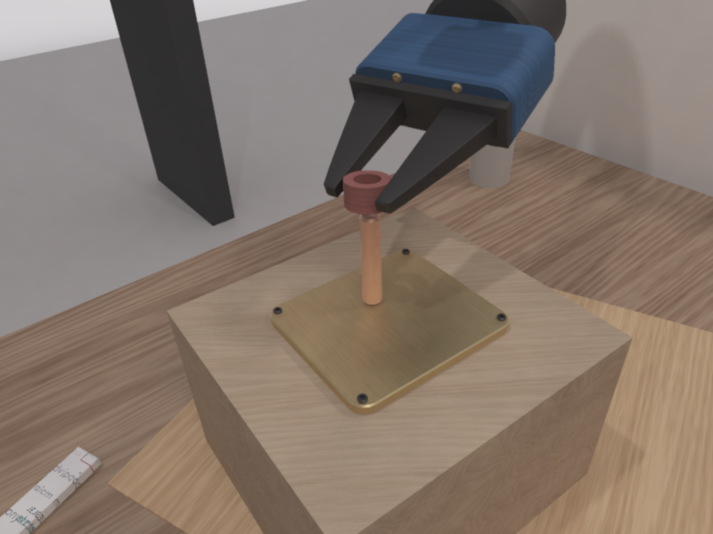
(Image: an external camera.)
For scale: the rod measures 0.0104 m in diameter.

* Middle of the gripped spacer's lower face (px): (367, 204)
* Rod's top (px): (369, 215)
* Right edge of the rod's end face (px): (378, 214)
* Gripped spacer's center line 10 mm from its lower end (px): (367, 185)
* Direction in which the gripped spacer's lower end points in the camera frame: [0.02, 0.86, 0.50]
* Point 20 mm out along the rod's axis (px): (368, 178)
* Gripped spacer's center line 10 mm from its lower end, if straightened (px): (367, 186)
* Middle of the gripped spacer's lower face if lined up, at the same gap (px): (369, 204)
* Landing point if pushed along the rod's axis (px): (367, 215)
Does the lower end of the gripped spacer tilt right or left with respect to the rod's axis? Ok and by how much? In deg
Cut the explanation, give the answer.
Left, 1°
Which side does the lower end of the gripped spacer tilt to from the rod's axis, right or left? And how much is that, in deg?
Left, 1°
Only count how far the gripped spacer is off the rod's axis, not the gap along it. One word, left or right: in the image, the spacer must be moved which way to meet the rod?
right
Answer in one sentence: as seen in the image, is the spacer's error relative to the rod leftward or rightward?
Its error is leftward.
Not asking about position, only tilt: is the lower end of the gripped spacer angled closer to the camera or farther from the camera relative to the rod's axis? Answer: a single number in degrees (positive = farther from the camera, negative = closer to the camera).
-6
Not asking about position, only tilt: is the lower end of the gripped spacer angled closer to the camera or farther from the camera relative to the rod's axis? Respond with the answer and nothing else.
Closer
